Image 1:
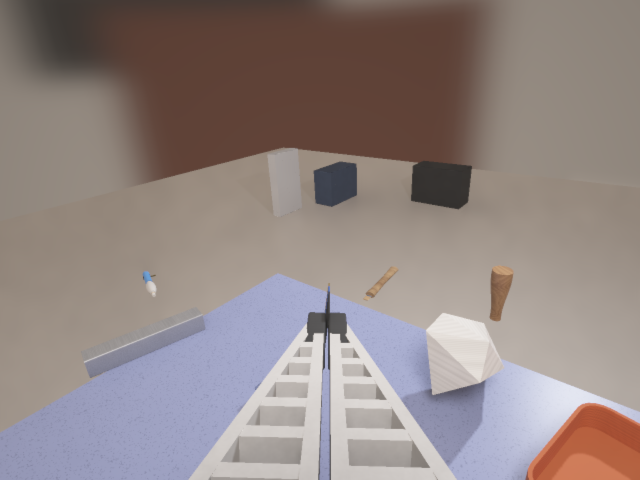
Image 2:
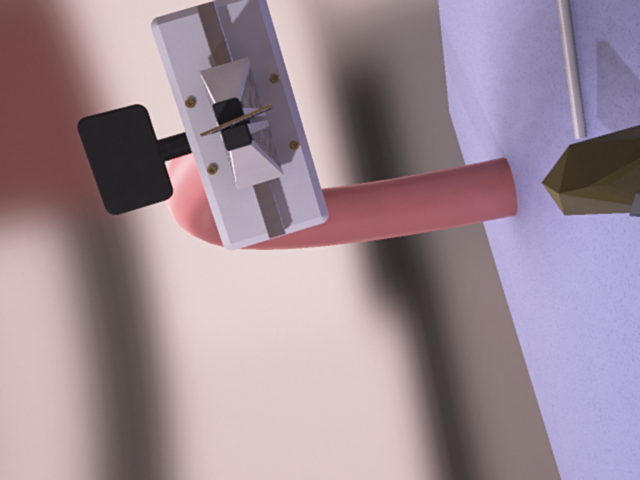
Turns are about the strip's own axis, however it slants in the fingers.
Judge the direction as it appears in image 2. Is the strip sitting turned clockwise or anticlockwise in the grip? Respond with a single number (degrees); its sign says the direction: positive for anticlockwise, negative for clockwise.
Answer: 6.3
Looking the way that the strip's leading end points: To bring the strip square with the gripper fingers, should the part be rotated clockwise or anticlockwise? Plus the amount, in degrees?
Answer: 6.3° anticlockwise
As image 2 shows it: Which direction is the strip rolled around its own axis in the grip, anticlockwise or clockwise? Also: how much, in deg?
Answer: 6.3° anticlockwise
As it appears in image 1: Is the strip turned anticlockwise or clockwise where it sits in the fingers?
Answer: Clockwise
